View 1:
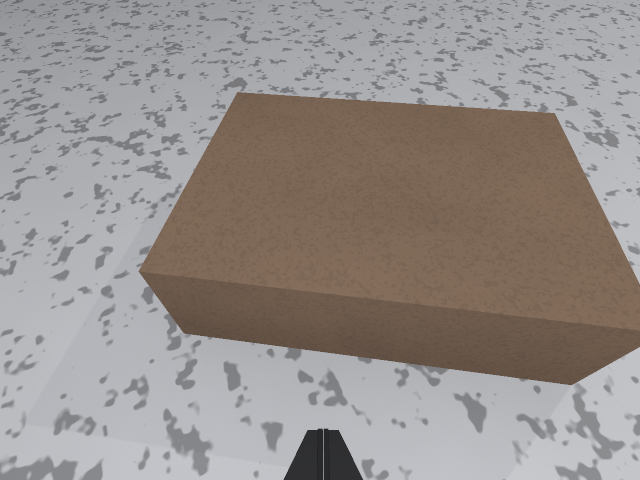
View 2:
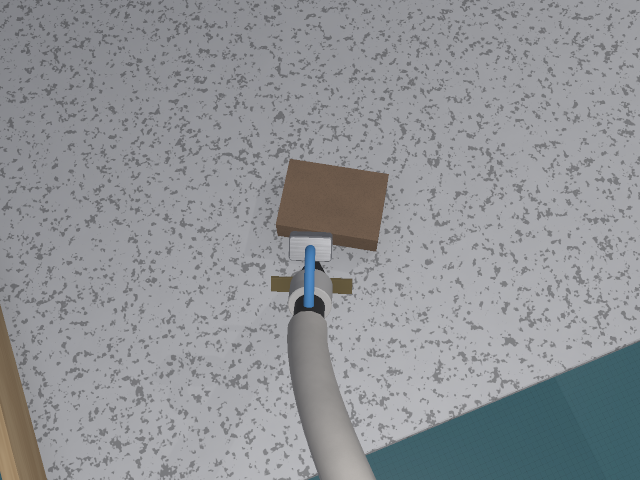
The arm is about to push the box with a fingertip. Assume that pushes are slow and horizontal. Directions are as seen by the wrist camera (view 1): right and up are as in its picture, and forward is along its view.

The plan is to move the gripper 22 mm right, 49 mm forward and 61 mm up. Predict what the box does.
It slides along with almost no turn.

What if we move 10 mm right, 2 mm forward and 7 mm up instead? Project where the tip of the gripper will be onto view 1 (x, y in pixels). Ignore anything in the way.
[356, 413]

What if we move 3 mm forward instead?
[323, 433]

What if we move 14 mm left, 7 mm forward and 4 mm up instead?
[279, 413]

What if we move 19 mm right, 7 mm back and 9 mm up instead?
[388, 422]
